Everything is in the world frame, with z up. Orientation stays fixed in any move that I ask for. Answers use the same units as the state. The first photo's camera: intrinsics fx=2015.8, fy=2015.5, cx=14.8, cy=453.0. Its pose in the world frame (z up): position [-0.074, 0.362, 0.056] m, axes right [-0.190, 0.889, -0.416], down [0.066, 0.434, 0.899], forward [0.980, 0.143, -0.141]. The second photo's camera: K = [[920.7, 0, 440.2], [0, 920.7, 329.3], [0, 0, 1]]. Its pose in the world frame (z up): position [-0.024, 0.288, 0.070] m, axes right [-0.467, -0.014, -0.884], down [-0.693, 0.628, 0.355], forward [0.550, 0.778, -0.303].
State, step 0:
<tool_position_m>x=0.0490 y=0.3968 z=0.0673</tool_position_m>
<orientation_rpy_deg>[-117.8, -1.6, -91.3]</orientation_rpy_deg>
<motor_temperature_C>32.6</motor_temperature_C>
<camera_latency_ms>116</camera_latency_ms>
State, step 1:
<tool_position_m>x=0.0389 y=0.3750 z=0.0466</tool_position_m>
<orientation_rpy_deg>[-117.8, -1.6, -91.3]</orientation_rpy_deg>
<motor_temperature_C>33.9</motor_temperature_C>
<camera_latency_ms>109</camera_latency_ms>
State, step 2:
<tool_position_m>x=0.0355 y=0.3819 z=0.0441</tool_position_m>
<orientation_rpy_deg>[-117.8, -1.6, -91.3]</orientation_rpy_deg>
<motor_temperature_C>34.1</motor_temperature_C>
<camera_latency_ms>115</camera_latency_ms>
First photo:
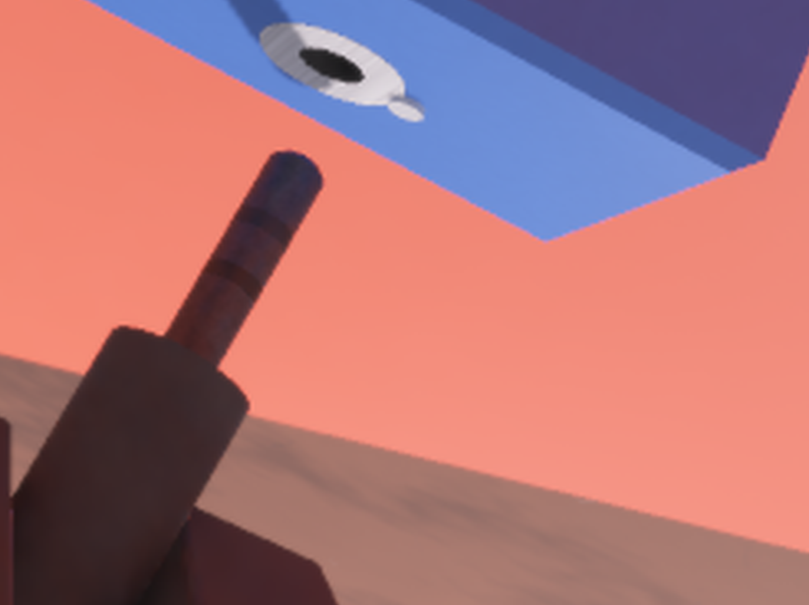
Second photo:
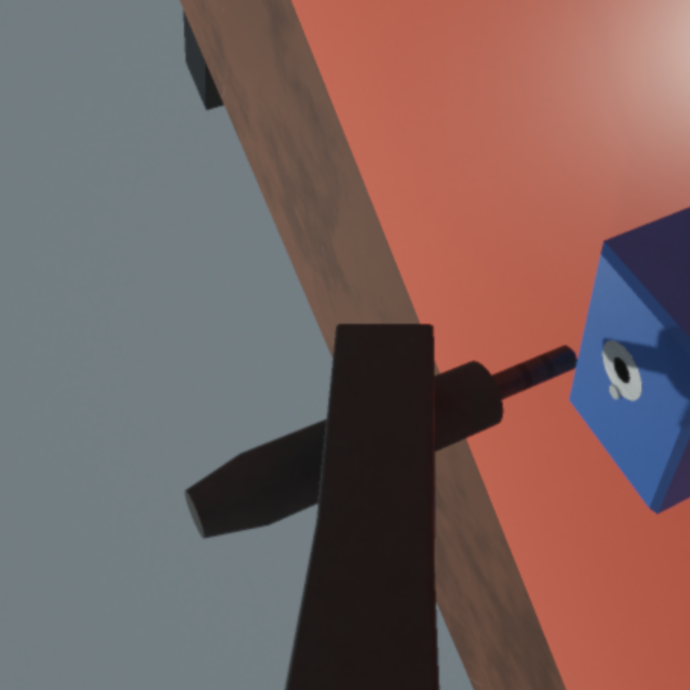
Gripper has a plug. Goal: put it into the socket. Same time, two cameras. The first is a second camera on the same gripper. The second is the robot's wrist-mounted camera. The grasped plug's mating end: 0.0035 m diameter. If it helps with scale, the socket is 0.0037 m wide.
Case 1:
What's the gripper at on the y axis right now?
0.3819 m

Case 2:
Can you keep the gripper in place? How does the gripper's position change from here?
x=0.0000 y=0.0000 z=0.0000

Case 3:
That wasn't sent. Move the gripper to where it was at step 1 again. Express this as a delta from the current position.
x=0.0034 y=-0.0069 z=0.0025

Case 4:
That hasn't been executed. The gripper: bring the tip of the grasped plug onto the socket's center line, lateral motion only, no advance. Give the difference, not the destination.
x=-0.0061 y=-0.0020 z=0.0000
